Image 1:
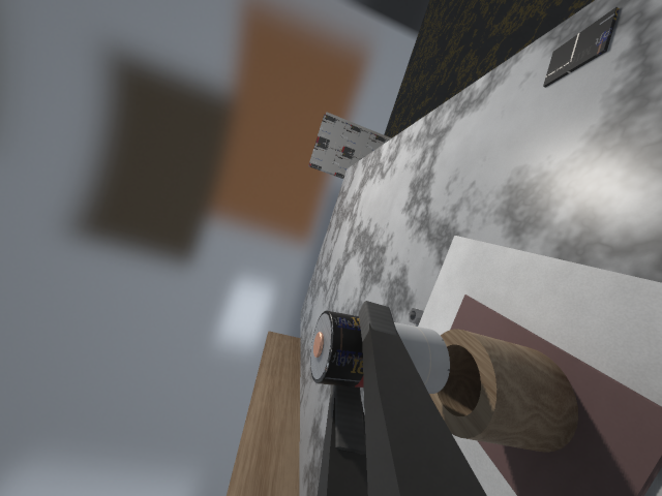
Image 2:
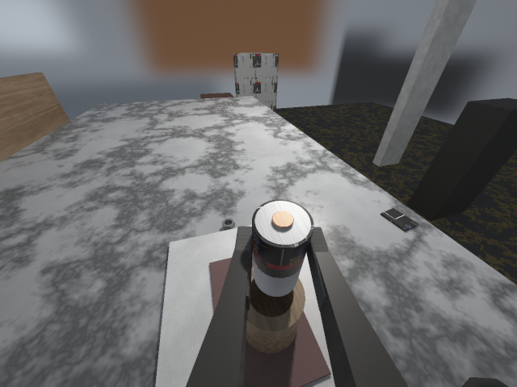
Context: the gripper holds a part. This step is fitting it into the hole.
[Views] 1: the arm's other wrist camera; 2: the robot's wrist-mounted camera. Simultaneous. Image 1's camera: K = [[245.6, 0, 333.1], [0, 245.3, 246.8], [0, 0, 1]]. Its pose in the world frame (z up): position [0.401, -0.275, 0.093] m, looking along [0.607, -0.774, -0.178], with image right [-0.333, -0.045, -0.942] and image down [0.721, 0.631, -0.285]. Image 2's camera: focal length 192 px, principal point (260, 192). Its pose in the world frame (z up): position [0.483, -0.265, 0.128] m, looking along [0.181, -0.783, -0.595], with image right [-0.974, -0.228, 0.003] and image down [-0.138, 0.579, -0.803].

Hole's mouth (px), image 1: (454, 378)
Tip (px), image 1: (428, 359)
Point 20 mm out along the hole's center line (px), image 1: (414, 369)
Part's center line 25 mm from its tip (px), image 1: (377, 352)
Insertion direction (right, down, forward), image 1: [0.94, 0.29, 0.18]
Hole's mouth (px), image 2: (271, 292)
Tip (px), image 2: (275, 273)
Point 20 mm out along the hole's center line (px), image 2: (272, 274)
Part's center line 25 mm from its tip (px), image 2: (278, 251)
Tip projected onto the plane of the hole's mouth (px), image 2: (274, 284)
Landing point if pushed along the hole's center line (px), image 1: (453, 365)
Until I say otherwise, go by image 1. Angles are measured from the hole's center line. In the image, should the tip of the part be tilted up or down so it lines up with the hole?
down
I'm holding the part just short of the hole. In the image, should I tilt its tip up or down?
Down
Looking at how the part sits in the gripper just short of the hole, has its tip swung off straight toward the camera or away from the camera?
Its tip has swung 4° away from the camera.
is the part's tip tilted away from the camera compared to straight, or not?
yes
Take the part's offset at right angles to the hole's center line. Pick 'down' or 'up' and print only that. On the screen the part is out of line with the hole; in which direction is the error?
up
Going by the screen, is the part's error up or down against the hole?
The error is up on the screen.
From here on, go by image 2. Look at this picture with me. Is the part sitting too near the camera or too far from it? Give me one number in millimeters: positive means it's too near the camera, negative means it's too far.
-4.9 mm
